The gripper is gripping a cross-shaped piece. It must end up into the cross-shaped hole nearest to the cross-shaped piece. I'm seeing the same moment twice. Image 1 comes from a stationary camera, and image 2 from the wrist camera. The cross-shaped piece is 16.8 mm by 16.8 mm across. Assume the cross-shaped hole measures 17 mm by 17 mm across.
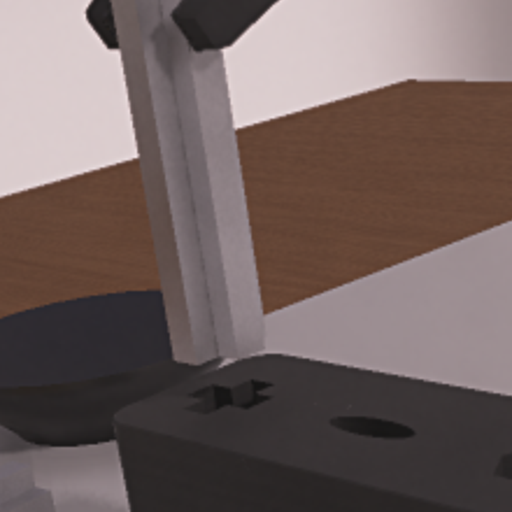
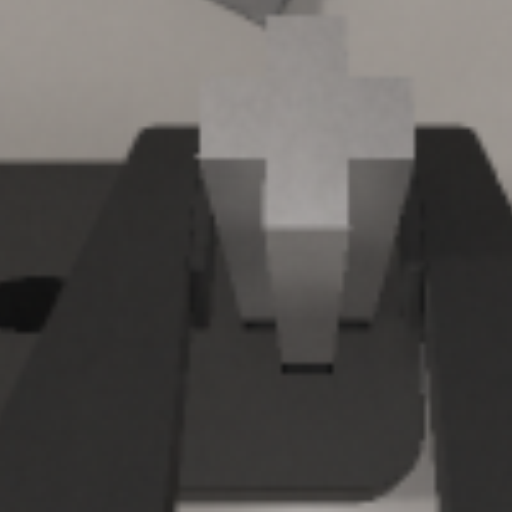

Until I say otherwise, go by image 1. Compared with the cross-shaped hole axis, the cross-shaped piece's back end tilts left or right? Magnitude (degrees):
0°
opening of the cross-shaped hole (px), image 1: (229, 396)
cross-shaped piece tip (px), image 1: (220, 348)
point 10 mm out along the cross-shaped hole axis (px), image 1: (220, 344)
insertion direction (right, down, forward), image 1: [0.13, 0.92, 0.36]
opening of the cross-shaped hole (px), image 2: (307, 304)
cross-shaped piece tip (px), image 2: (307, 292)
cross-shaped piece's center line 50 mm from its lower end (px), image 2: (307, 209)
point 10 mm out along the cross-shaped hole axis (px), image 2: (307, 292)
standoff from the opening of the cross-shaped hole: 9.2 mm
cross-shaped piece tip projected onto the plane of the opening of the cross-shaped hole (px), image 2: (307, 304)
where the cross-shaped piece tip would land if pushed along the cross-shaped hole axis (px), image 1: (228, 396)
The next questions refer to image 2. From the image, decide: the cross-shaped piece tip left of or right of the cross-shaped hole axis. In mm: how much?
0.0 mm
